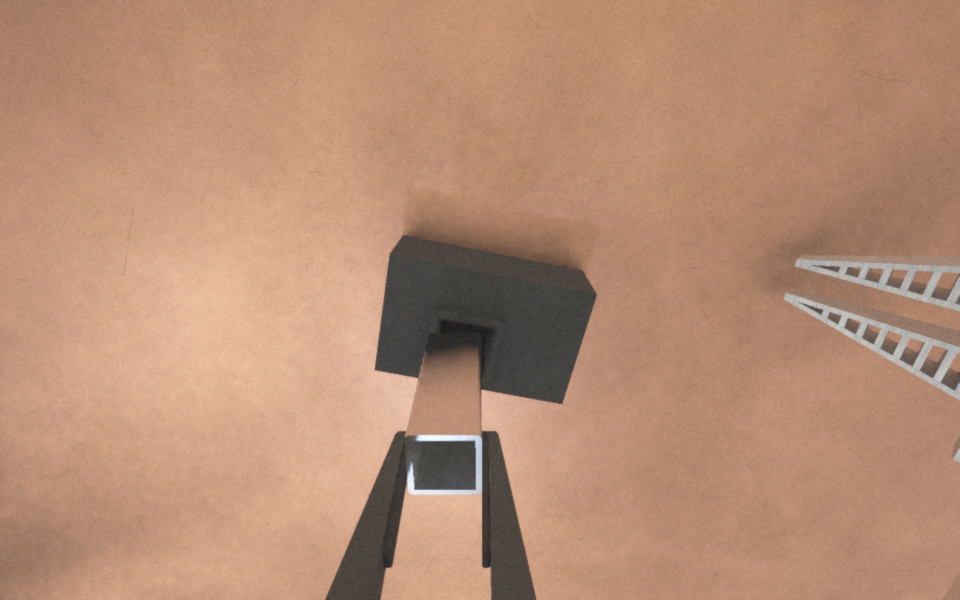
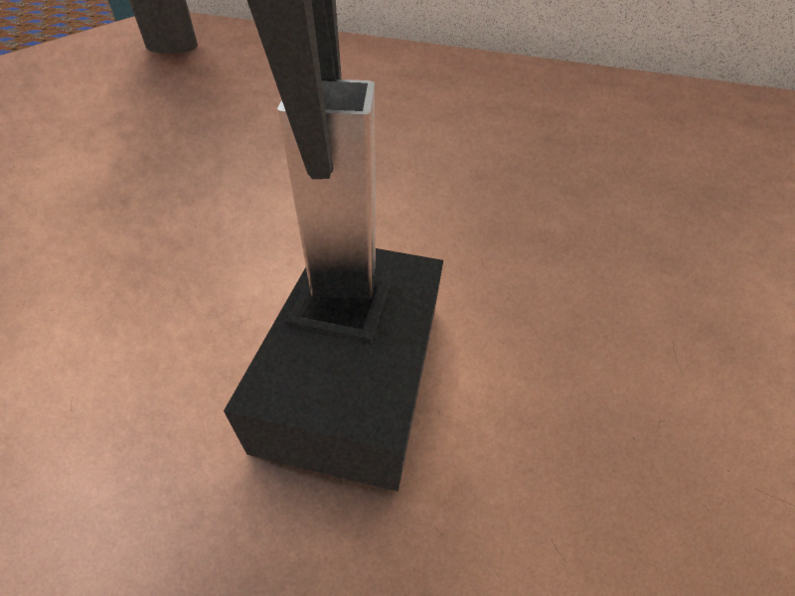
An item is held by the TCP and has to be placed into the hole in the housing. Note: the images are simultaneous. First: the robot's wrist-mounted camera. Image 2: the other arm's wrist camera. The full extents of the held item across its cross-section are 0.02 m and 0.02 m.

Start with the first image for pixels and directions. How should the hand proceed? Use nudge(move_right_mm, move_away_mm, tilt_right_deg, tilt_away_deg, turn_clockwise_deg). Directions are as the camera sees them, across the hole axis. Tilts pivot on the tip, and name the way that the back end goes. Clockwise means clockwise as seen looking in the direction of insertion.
nudge(2.5, 1.0, -1, -1, 11)
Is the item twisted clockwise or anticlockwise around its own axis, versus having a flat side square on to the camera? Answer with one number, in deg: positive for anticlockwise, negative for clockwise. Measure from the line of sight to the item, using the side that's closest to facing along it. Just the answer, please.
6
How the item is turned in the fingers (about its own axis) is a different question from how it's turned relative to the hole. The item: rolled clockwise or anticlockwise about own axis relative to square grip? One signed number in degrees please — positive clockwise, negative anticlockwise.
0
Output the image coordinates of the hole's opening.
(462,348)
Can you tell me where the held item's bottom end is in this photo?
(455,356)
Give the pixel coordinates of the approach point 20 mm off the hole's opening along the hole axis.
(459,374)
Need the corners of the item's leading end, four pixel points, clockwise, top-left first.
(427,332), (481,332), (481,378), (430,378)
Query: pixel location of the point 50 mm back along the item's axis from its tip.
(446,444)
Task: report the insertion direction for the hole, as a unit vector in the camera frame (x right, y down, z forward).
[0.02, -0.37, 0.93]
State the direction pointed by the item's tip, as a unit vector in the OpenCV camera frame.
[0.00, -0.39, 0.92]
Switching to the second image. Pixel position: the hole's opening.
(341,298)
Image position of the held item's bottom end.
(344,276)
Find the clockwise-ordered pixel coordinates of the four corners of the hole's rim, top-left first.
(322,273), (378,283), (362,327), (300,314)
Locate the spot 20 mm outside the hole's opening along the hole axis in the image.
(337,254)
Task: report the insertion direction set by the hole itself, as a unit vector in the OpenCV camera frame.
[-0.05, 0.69, 0.72]
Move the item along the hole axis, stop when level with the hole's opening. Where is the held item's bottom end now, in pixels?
(345,293)
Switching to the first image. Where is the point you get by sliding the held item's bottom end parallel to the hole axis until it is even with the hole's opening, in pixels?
(456,345)
